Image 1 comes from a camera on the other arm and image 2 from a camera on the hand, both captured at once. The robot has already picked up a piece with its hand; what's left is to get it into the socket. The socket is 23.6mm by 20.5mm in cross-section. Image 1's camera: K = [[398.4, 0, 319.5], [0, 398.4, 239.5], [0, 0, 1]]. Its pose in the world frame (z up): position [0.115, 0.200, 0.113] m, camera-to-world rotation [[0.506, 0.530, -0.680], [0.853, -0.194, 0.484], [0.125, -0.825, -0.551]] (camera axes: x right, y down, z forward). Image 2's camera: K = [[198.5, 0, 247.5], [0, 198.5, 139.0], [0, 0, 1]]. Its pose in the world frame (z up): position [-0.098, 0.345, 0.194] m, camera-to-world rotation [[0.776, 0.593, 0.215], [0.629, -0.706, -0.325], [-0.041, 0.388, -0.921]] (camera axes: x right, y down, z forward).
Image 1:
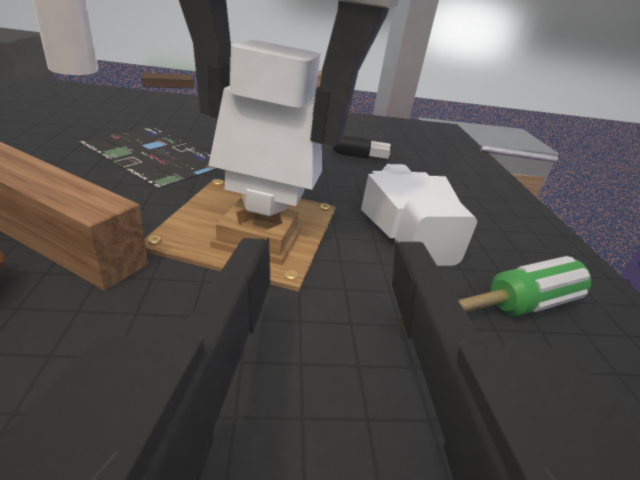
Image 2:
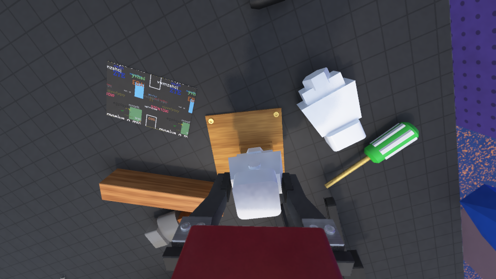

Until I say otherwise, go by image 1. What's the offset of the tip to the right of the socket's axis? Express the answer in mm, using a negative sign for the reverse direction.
2
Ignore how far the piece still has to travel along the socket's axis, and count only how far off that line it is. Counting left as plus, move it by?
2 mm
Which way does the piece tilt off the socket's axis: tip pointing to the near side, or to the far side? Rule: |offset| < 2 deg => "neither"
neither
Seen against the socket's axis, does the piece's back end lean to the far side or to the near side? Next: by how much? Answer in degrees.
Far side, 1 deg
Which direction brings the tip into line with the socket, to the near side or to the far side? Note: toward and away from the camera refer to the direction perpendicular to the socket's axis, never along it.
Near side
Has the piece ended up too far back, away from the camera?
Yes
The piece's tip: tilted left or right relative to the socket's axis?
Left
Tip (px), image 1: (264, 204)
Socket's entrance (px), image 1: (259, 217)
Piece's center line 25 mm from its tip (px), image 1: (268, 155)
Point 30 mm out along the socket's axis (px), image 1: (262, 158)
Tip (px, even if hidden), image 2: (255, 156)
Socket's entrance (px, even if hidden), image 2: (256, 161)
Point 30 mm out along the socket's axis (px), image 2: (256, 177)
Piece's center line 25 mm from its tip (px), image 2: (256, 168)
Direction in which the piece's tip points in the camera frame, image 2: [0.02, -0.36, 0.93]
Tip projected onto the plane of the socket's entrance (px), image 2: (255, 154)
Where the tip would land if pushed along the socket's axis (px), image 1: (263, 210)
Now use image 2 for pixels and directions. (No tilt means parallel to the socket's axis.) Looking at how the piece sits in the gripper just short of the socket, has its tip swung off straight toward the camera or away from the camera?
Its tip has swung 2° away from the camera.
